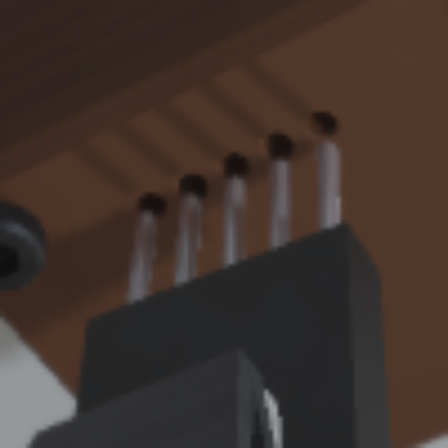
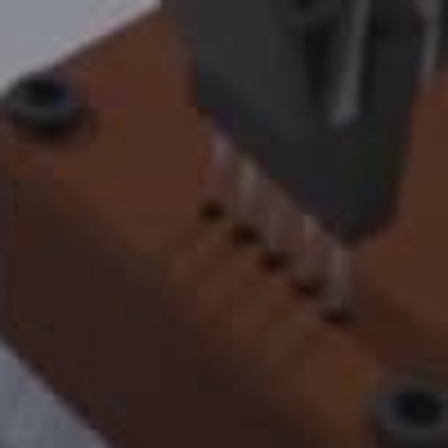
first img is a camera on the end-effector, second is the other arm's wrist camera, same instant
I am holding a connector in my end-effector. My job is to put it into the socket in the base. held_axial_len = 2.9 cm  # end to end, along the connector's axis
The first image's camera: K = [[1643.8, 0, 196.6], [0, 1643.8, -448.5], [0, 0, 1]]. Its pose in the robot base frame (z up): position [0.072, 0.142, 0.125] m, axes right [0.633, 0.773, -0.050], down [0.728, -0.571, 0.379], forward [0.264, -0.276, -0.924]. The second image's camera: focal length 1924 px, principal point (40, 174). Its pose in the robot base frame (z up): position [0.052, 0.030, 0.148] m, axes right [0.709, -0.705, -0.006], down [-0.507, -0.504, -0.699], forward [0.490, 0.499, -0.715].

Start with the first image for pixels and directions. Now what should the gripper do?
Roll the connector 4° anticlockwise, as seen from its back end. Then guide it straight in.
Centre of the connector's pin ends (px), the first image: (235, 185)
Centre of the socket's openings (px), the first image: (234, 166)
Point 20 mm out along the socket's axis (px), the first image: (224, 417)
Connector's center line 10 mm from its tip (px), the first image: (231, 302)
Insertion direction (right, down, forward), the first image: [0.05, -0.38, 0.92]
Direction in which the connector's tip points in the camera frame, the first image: [0.05, -0.38, 0.92]
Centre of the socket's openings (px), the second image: (272, 262)
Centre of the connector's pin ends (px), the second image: (276, 247)
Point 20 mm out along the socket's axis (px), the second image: (295, 72)
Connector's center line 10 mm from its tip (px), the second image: (287, 155)
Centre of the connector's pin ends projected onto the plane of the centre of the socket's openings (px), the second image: (275, 260)
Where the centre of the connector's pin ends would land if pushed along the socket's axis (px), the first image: (236, 169)
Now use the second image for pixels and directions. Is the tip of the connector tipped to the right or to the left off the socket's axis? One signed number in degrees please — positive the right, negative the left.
0
